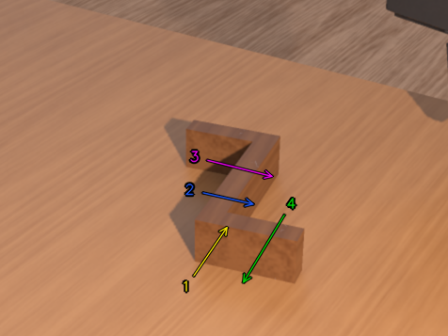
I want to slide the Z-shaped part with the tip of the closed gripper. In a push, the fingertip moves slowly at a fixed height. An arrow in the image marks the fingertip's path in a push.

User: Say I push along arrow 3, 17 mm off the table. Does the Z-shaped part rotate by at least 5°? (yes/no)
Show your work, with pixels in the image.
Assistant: The push goes from (207, 160) to (272, 176).
In the image, it goes mostly right.
The center of mass is at (240, 195).
The push's line passes above the center of mass.
Pushing right, above the center of mass, turns it clockwise.
Answer: yes
